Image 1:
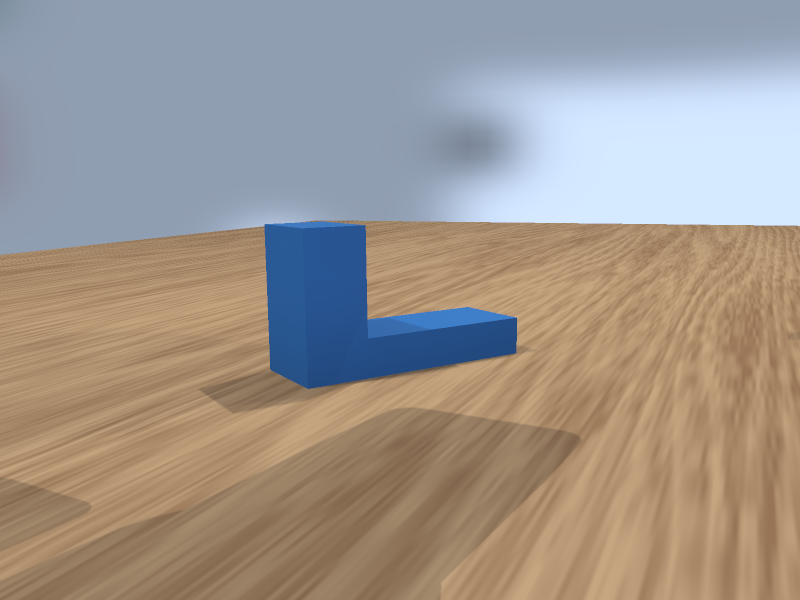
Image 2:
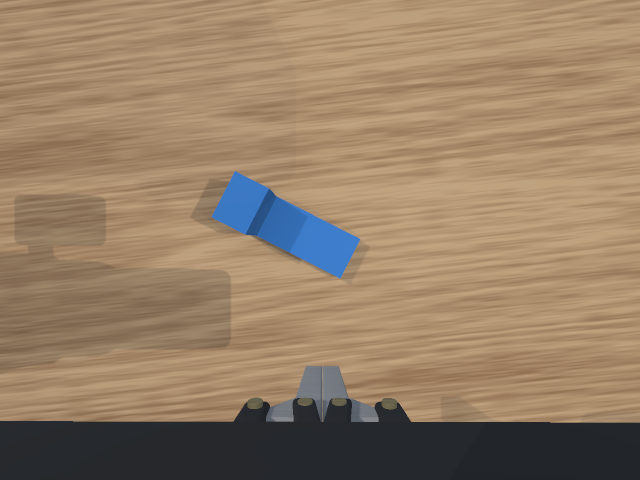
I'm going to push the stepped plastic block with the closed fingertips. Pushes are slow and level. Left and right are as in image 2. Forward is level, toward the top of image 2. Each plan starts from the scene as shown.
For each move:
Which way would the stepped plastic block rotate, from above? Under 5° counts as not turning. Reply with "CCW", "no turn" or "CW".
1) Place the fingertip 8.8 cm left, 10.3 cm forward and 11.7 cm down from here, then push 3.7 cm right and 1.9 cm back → no turn
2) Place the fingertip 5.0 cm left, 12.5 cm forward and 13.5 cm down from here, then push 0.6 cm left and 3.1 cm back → CCW
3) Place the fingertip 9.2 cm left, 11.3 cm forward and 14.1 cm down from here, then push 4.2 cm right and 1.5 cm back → CW
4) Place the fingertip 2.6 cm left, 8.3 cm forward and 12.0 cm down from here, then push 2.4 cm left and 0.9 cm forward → CCW
